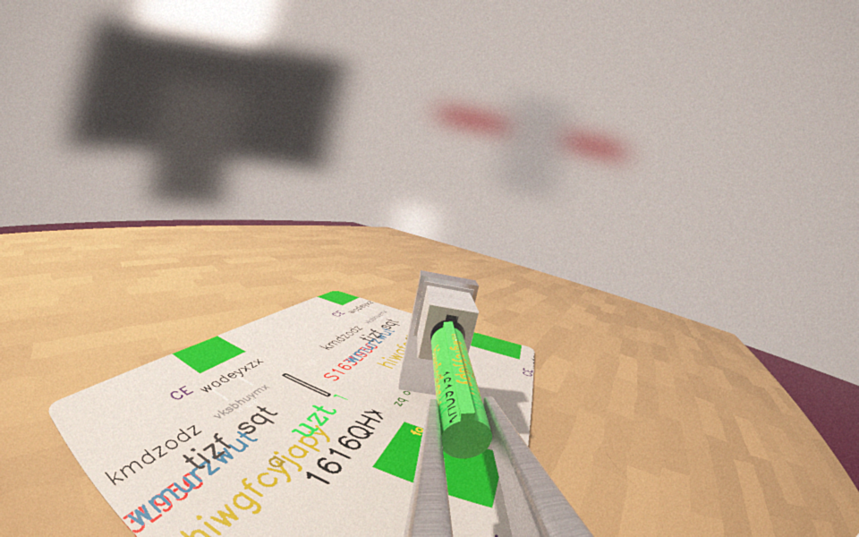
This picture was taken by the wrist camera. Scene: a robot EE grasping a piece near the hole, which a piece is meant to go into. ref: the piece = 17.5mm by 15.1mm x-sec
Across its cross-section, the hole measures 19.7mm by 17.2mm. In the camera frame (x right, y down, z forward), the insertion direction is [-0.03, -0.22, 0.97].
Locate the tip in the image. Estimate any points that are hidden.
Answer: (447, 342)
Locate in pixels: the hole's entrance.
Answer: (447, 336)
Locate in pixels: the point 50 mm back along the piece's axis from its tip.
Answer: (459, 403)
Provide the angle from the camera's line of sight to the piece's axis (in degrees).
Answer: 25 degrees
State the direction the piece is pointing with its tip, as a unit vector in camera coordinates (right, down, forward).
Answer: [-0.03, -0.22, 0.97]
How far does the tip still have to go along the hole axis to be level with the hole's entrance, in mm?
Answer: 10.0 mm
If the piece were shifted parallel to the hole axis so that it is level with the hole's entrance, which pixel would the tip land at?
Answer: (446, 333)
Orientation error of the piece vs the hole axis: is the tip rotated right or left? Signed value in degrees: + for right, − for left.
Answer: 0
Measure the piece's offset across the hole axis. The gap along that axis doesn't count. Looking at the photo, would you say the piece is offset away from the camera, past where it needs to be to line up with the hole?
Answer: No
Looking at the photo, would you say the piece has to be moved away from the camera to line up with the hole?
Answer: Yes
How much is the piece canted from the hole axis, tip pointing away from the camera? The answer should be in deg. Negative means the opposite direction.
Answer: 0
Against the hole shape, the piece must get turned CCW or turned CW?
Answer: CW
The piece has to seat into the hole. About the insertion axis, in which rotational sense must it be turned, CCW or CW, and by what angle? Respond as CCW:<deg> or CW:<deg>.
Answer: CW:12
